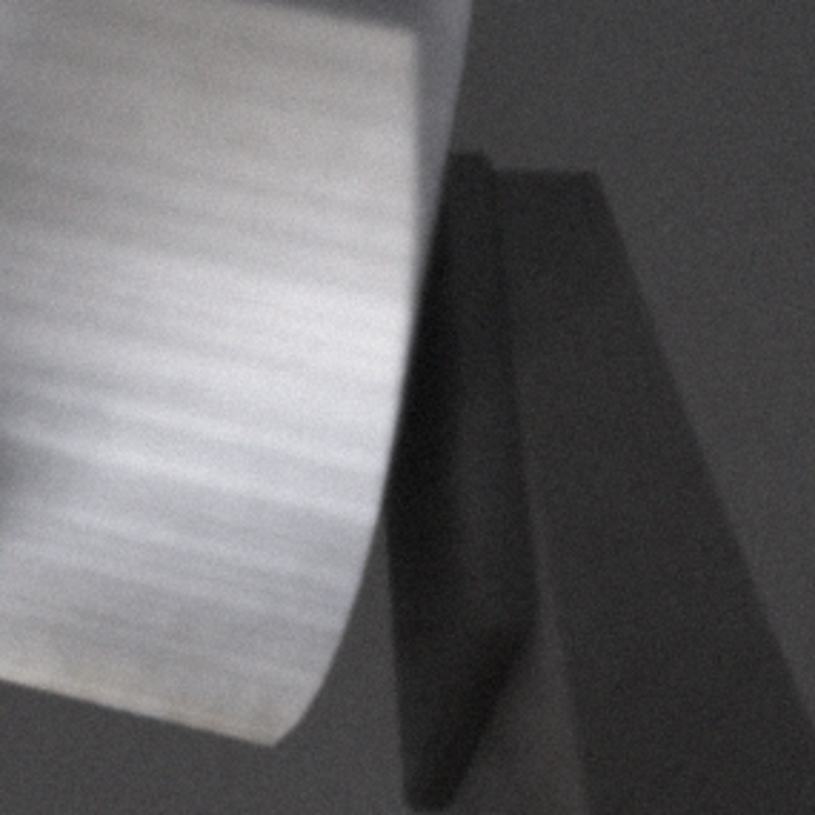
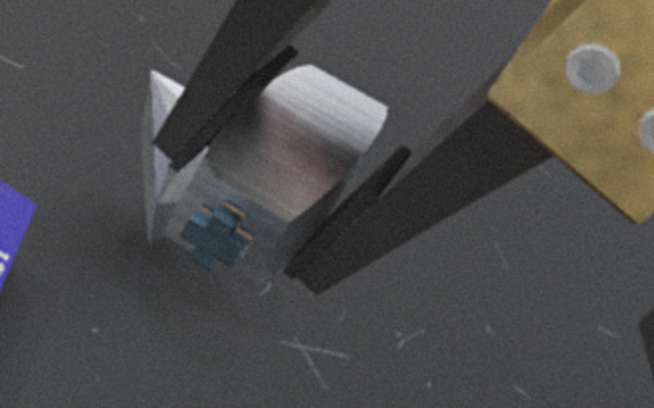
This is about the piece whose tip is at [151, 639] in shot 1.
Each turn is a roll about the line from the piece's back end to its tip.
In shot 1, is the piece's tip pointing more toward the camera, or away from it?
Away
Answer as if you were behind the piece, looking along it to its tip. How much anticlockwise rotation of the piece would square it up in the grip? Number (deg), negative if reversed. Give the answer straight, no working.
13
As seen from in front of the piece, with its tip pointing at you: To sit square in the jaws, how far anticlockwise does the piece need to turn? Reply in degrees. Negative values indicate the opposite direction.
-13
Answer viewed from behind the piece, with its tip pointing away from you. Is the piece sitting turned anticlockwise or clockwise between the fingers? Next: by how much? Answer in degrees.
13° clockwise
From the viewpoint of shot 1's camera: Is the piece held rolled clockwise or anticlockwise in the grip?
Clockwise
